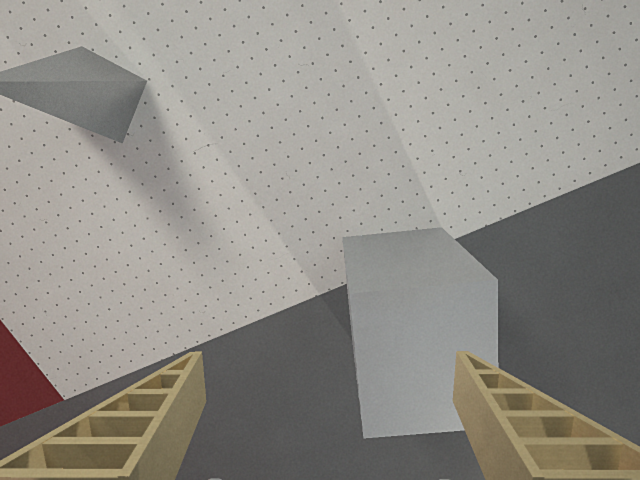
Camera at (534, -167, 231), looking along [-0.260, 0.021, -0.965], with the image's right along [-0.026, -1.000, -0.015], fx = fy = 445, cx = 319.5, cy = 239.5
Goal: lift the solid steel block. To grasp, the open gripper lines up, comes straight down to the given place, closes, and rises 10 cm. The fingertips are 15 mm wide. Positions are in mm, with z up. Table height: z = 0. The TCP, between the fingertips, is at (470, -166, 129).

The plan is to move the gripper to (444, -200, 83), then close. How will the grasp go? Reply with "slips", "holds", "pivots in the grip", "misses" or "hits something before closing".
misses
